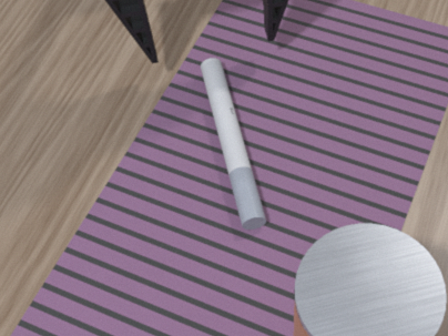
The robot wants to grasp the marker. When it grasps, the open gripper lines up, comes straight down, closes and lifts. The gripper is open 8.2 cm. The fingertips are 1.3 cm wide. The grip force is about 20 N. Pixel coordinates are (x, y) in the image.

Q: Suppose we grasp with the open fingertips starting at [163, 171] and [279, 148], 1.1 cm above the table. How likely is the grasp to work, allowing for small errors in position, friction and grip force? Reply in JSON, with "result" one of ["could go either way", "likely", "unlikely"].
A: {"result": "could go either way"}
